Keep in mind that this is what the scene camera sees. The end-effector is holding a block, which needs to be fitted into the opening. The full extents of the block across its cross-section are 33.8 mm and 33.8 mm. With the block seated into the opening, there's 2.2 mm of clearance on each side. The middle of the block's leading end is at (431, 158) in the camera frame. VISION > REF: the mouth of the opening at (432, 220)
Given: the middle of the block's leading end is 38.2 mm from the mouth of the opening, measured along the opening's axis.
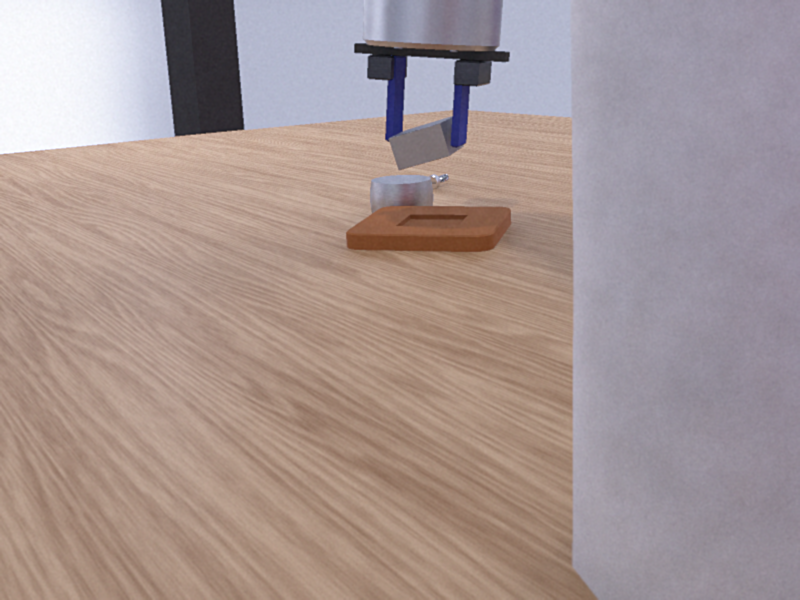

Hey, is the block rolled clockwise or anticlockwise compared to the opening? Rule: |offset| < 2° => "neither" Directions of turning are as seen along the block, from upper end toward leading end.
clockwise
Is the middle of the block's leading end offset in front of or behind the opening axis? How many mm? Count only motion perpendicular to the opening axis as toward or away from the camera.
Can't tell exactly from this view: probably between 5 mm in front and 9 mm behind. A closer look or another angle would help.
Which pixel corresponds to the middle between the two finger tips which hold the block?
(425, 143)
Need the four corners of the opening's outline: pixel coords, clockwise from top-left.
(395, 226), (410, 214), (468, 214), (456, 226)
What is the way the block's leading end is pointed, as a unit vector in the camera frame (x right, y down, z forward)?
[0.30, 0.93, 0.22]
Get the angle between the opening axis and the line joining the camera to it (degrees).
79.0°
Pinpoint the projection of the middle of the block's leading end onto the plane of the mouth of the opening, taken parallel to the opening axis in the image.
(433, 219)
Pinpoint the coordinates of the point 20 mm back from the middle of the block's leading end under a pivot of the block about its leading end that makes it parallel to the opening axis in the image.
(430, 125)
